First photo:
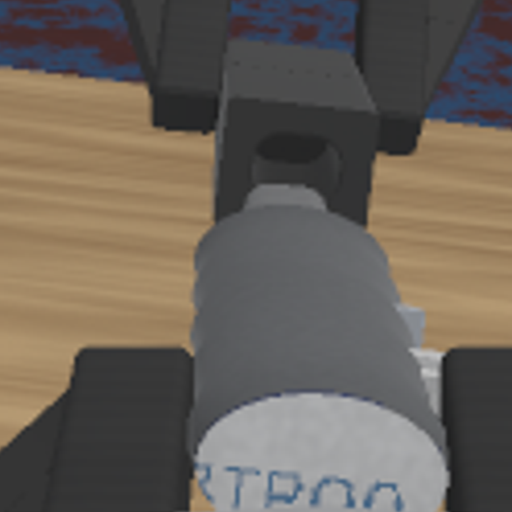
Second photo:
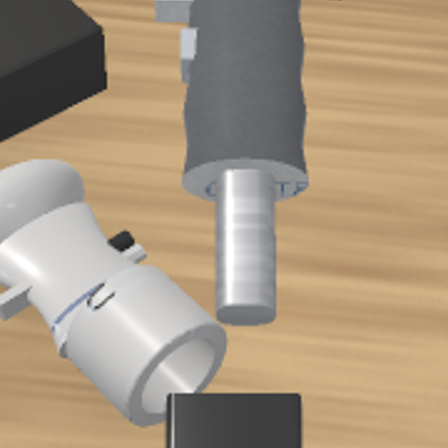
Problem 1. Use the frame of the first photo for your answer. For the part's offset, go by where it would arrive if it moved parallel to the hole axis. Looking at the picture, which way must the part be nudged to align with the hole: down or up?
Up

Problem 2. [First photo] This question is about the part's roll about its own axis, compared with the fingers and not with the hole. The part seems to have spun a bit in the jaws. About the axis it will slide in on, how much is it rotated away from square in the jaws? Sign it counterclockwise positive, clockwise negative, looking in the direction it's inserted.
-7°

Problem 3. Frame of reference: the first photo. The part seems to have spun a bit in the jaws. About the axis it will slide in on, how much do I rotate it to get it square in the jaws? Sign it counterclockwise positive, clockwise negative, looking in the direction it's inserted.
7°

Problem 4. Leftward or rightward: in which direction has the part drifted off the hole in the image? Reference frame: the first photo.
Leftward

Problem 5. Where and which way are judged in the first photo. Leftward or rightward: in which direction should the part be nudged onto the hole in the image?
Rightward

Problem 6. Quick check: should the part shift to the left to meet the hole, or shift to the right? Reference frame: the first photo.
It should shift to the right.
